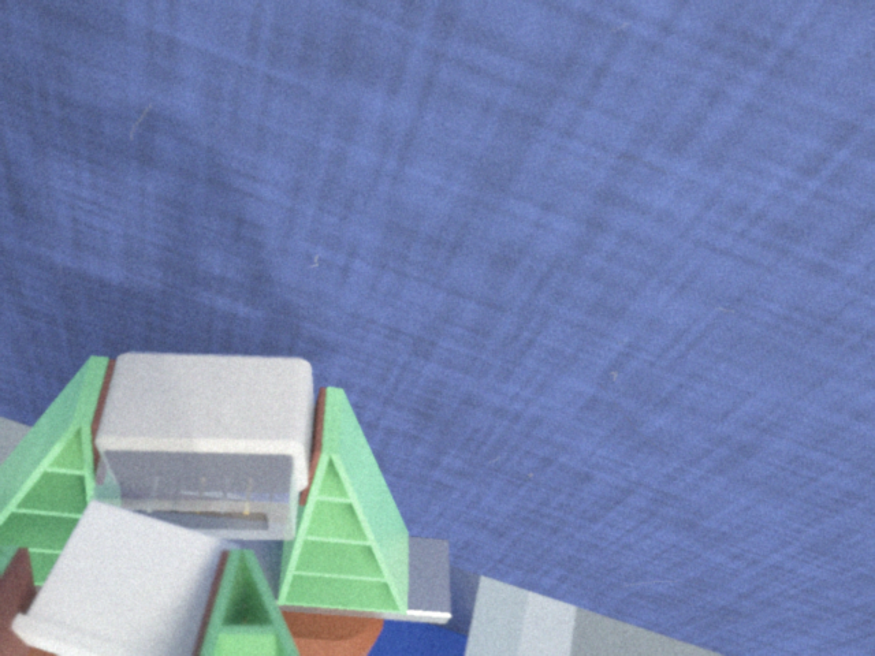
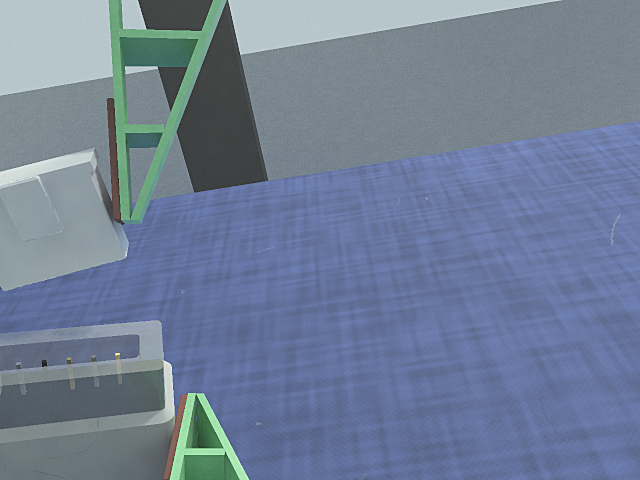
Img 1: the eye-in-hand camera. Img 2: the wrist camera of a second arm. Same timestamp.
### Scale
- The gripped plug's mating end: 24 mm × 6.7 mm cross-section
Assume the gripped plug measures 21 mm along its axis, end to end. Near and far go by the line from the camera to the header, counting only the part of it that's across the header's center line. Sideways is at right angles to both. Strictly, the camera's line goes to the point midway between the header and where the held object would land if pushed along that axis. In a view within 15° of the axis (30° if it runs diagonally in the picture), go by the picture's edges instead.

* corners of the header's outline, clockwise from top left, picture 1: [119, 509], [266, 512], [269, 530], [128, 528]
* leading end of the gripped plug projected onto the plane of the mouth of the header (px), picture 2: [72, 305]

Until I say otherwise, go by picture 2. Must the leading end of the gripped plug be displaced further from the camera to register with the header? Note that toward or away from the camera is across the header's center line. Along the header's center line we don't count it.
no

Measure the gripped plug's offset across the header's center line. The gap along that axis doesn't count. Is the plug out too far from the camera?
Yes
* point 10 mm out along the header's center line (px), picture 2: [61, 304]
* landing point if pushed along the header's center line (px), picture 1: [177, 478]

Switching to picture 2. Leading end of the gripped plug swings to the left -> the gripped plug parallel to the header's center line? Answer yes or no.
yes

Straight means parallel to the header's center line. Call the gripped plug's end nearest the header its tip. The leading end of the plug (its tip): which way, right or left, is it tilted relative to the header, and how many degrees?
Right, 15.3°
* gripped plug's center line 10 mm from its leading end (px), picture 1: [137, 591]
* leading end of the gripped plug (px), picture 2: [67, 266]
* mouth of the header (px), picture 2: [68, 351]

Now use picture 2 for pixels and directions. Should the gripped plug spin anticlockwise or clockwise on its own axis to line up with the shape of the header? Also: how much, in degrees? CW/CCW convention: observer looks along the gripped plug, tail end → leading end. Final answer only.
3.5° anticlockwise

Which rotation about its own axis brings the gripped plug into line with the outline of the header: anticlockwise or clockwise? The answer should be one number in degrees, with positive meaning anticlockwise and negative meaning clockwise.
+3.5

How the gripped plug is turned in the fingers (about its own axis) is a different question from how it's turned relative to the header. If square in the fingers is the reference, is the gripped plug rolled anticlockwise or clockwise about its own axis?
clockwise
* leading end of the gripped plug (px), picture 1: [168, 529]
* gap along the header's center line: 8.9 mm
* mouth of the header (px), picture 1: [196, 520]
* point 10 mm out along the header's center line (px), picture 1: [187, 575]
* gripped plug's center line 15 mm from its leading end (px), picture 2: [35, 199]

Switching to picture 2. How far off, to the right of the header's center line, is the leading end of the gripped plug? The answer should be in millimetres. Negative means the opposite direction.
+2.0

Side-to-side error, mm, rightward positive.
2.0 mm

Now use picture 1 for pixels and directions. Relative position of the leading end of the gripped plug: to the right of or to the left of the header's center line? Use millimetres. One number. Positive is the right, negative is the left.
-4.2

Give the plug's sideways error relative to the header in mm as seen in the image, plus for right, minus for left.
-4.2 mm

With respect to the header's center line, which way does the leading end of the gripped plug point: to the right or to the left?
right

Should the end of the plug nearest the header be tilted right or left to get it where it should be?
left
